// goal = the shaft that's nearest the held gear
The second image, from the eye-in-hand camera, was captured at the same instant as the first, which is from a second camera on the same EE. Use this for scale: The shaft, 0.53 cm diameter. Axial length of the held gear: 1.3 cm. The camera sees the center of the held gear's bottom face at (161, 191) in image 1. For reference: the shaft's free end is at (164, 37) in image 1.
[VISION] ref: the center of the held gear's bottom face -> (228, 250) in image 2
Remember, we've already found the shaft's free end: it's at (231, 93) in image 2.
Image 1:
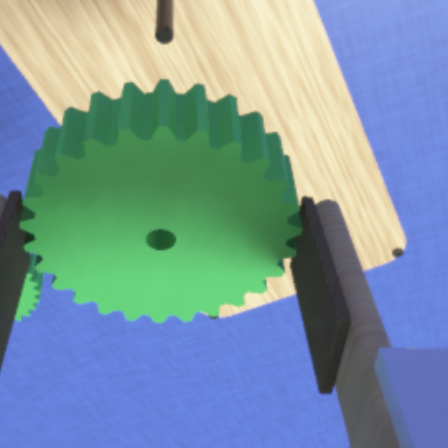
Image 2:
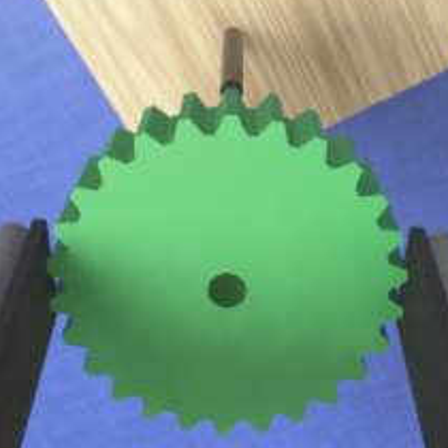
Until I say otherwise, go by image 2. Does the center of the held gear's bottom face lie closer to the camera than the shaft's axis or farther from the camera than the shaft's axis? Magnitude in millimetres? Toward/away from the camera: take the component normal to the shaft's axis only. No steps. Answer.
Farther, 0.9 mm

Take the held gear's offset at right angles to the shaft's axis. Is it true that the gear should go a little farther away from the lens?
No

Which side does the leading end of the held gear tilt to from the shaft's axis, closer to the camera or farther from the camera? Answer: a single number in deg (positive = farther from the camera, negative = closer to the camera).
+4

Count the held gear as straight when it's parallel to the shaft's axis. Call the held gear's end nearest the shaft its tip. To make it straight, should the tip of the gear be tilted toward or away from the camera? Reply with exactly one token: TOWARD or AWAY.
TOWARD

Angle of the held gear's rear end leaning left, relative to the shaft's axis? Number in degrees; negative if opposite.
0

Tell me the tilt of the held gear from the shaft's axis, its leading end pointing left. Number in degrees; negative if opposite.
0

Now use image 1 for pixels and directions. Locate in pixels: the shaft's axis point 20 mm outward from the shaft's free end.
(163, 72)

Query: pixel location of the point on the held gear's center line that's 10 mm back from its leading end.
(161, 228)

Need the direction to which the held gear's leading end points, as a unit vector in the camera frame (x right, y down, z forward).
[0.01, -0.72, 0.69]

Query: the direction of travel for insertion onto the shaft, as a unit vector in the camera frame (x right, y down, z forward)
[0.01, -0.67, 0.74]

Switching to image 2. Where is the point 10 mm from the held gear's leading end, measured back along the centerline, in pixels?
(227, 280)

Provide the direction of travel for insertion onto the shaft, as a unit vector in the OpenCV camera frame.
[0.00, -0.52, 0.85]

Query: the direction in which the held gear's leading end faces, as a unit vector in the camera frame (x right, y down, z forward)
[0.00, -0.46, 0.89]

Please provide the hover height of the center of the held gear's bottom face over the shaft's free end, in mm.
69.5 mm

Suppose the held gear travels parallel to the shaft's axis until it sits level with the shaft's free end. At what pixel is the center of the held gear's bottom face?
(231, 97)

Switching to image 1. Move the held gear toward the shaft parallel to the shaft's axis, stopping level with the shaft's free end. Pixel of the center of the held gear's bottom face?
(164, 34)
